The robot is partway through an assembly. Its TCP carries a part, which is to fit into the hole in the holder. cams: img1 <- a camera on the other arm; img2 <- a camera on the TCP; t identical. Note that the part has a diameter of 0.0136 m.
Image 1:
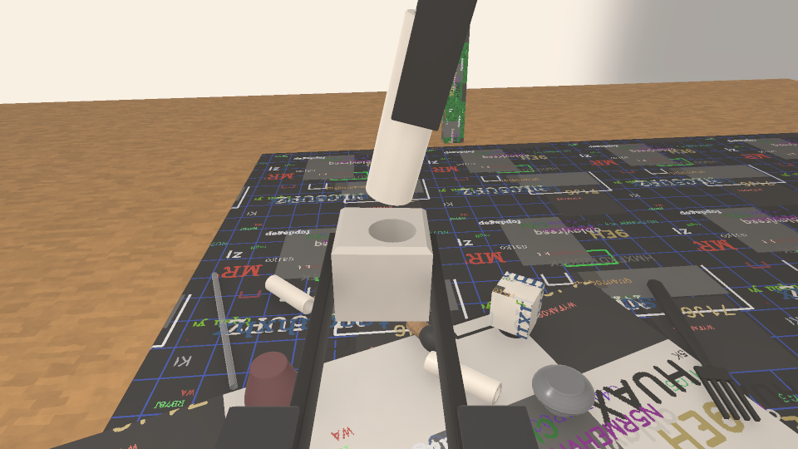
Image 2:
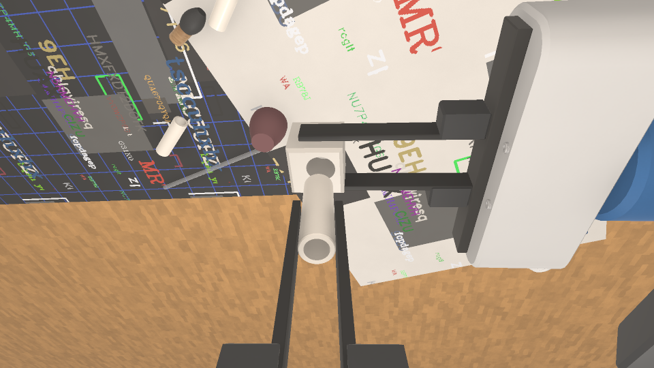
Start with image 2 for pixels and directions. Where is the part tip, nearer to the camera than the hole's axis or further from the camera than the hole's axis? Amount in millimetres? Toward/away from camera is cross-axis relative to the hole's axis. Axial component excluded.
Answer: 1.1 mm further
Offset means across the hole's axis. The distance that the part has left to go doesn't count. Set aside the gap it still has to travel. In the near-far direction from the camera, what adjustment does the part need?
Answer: Move it nearer the camera.
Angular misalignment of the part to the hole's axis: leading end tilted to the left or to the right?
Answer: left
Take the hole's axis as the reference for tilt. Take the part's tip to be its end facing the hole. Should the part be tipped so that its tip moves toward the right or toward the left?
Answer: Its tip should move toward the right.
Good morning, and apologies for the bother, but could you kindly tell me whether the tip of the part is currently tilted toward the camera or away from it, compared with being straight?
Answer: Away
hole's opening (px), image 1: [392, 230]
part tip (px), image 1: [389, 192]
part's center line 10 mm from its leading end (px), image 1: [397, 161]
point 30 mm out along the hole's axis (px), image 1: [393, 132]
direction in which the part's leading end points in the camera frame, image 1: [-0.23, 0.81, 0.54]
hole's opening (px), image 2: [320, 168]
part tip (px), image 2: [318, 186]
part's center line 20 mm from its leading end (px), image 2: [317, 209]
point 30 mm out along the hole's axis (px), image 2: [314, 211]
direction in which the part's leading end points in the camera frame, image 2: [-0.01, -0.46, 0.89]
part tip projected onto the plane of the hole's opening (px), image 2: [320, 170]
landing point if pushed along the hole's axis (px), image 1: [388, 230]
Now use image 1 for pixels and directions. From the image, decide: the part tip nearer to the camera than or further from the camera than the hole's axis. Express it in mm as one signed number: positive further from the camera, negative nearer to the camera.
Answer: 0.0
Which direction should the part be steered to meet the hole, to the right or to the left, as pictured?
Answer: It should be steered to the right.
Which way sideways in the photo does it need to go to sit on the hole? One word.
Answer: right
